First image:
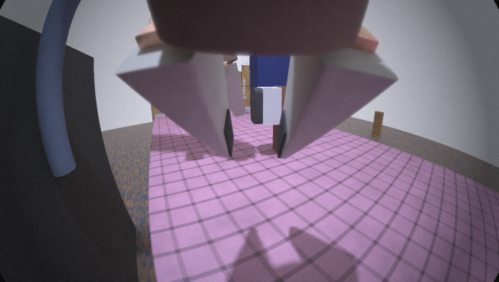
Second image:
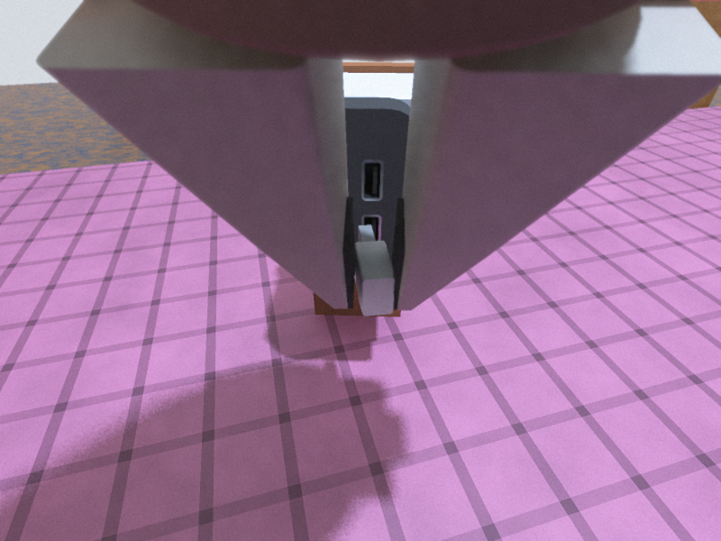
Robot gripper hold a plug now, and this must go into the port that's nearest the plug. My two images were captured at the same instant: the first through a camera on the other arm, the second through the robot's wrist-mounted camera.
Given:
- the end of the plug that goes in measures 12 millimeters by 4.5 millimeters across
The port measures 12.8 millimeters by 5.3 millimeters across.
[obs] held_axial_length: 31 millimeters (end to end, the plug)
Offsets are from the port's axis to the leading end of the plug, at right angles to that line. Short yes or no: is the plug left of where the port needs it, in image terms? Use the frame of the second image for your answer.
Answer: Yes
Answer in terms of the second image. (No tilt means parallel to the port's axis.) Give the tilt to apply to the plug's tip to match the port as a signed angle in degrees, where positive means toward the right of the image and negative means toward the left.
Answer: +9.1°
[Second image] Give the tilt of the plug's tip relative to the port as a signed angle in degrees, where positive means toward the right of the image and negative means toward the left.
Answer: -9.1°
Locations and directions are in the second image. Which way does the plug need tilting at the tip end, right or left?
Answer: Right
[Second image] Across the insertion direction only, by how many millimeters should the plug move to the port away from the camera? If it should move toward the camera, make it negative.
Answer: +1 mm
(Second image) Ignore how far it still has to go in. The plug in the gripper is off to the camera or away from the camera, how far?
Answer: To the camera, 1 mm.
